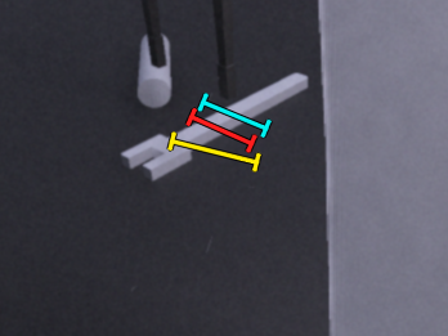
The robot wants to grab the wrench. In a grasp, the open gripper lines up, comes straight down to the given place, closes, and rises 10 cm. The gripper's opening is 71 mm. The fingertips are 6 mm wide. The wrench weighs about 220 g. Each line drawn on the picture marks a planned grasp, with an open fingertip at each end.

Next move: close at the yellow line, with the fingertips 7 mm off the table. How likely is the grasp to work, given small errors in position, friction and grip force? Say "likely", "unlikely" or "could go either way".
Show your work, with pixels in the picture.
Open fingertips: (172, 141) and (256, 162)
Way in: a finger hits the wrench at (158, 138).
Answer: unlikely
